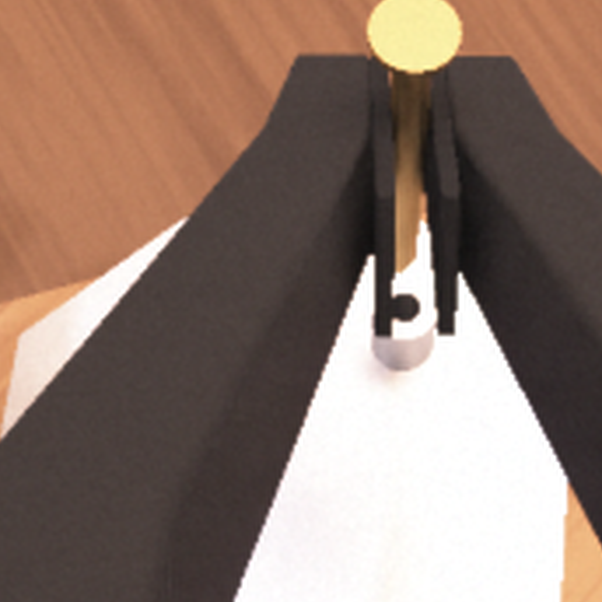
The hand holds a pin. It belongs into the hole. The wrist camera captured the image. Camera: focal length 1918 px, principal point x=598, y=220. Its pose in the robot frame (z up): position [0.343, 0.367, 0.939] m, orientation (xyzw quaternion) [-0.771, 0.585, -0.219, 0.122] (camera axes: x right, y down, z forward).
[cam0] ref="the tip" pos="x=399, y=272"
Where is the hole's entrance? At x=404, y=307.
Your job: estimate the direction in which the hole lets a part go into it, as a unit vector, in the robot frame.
[0.05, -0.08, -1.00]

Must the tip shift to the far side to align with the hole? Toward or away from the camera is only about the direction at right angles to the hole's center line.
Yes

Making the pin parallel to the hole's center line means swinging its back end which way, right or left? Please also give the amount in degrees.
0 deg

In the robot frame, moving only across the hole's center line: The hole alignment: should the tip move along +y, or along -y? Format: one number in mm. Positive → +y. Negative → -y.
0.2

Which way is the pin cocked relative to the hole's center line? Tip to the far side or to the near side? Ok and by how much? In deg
0 deg

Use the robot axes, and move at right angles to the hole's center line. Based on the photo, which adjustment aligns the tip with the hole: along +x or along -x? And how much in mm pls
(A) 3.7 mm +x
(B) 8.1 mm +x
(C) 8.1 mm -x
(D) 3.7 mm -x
A

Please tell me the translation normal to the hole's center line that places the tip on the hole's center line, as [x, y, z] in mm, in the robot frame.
[3.7, 0.2, 0.2]
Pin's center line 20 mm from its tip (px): x=405, y=177
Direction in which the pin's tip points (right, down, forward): [-0.12, 0.42, 0.90]
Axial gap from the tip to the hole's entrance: 17.3 mm
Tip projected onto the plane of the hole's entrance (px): x=396, y=340
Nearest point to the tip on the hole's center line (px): x=408, y=237
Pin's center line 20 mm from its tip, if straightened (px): x=403, y=177
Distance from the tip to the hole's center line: 3.7 mm
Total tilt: 0 deg
